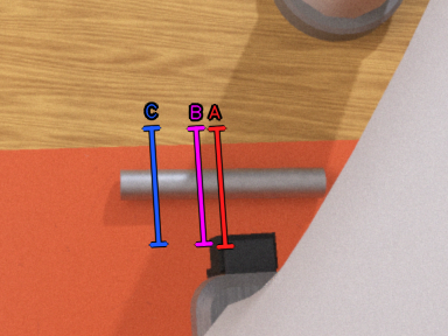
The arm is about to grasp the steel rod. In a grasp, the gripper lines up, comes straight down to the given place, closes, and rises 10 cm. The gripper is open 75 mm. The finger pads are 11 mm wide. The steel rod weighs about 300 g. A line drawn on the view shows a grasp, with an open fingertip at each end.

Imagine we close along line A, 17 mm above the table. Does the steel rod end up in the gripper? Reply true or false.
false
